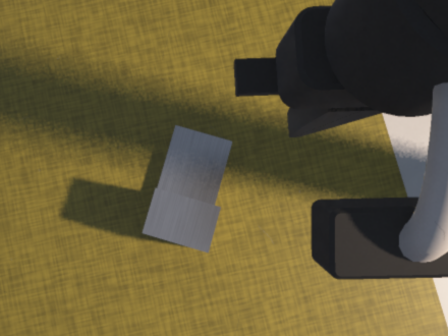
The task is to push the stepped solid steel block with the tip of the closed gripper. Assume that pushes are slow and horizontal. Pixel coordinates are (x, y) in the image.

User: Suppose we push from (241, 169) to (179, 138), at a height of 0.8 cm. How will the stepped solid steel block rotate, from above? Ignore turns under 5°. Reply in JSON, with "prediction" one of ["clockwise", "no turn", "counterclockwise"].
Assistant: {"prediction": "counterclockwise"}

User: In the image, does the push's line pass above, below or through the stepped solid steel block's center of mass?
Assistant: Above it

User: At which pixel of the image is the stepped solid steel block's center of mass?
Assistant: (183, 206)

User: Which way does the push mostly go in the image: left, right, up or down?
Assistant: left
